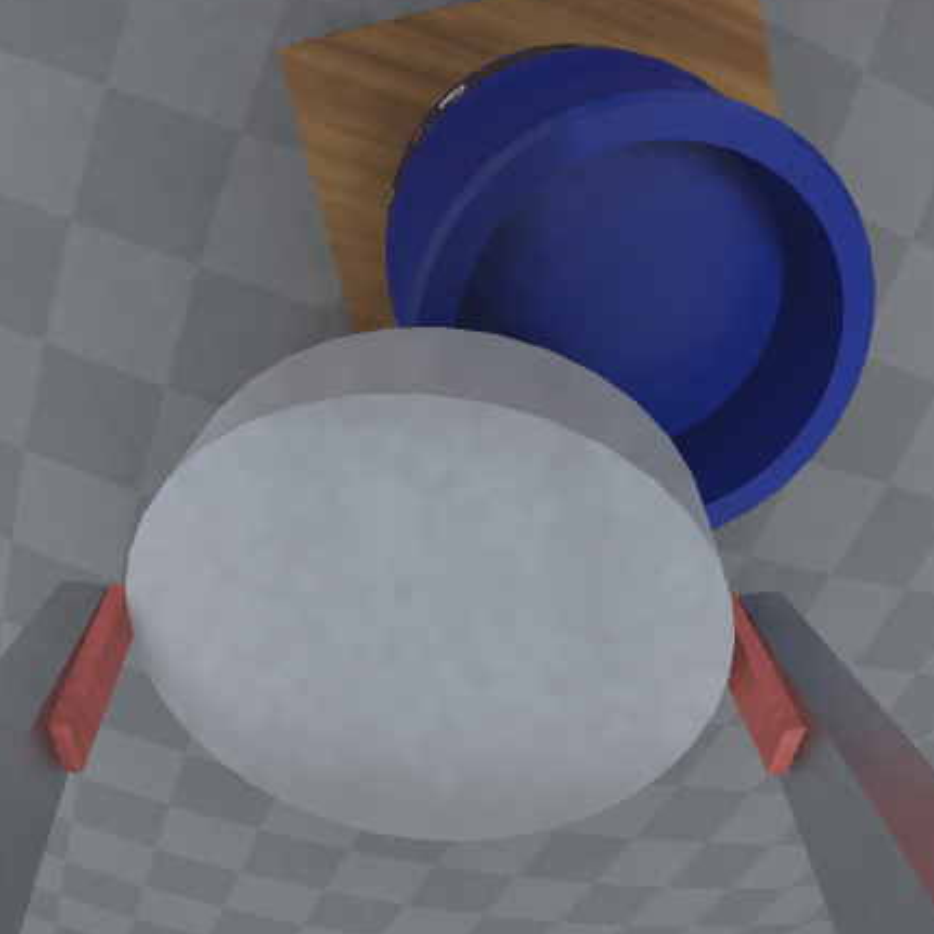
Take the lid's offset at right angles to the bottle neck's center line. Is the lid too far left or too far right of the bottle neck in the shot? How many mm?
Left, 30.5 mm
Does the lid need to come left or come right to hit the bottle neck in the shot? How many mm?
Right, 30.5 mm
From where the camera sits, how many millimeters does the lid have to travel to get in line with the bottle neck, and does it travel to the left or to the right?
30.5 mm, to the right
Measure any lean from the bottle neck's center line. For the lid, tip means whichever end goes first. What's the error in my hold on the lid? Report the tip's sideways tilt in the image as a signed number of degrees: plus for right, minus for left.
7.9°
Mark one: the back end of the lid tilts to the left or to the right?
left
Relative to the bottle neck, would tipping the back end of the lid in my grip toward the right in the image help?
Yes
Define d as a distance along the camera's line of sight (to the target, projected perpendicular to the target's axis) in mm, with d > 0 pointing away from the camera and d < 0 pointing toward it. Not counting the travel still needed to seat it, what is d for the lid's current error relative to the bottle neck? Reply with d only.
16.3
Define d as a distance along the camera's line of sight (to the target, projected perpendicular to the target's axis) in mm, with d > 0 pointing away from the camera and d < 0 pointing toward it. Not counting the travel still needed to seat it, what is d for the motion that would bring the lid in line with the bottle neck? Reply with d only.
-16.3
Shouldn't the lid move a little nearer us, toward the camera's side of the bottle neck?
Yes
